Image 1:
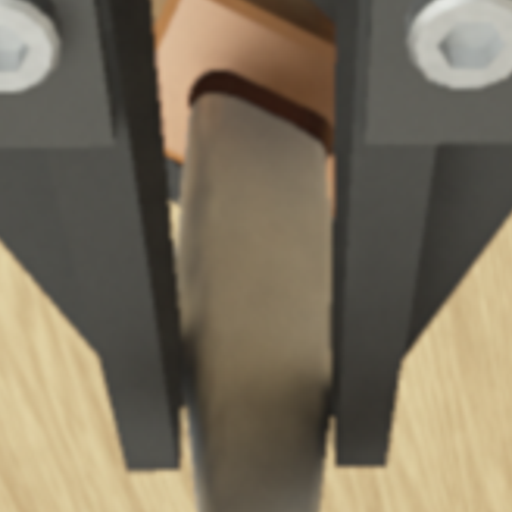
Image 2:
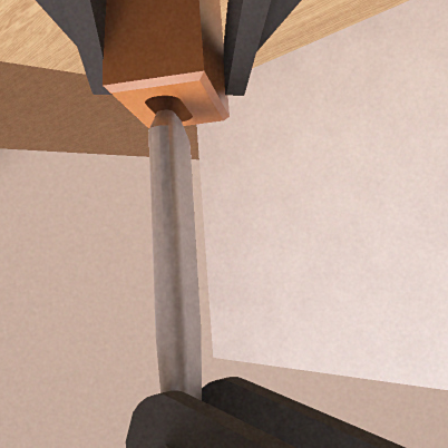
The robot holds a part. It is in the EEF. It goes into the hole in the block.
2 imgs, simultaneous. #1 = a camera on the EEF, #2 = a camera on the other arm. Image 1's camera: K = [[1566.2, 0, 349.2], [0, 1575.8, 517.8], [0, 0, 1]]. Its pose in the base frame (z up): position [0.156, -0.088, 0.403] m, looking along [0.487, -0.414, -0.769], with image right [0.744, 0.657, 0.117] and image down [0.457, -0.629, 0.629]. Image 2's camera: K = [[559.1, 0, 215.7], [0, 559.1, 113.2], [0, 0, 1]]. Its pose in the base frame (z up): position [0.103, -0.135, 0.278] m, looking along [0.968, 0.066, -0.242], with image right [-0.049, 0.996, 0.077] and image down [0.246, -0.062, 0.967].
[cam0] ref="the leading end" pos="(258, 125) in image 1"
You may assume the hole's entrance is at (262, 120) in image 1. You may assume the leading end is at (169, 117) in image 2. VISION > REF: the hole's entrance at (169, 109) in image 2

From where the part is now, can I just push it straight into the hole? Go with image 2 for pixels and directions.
Yes. It's lined up and straight, so slide it straight in.

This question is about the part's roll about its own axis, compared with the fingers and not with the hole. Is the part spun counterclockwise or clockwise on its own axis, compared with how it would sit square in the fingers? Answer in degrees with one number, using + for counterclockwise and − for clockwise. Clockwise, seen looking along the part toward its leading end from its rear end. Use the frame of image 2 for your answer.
-27
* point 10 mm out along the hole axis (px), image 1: (262, 159)
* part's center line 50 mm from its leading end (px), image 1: (257, 376)
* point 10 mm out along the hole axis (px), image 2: (172, 158)
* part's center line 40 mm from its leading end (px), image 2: (179, 335)
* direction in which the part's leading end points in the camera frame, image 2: [-0.07, -0.94, 0.33]
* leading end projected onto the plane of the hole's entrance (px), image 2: (168, 109)
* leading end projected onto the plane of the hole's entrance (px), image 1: (258, 119)

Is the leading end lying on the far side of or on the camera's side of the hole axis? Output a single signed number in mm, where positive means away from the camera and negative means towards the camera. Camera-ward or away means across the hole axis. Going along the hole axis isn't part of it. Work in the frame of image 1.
-0.2
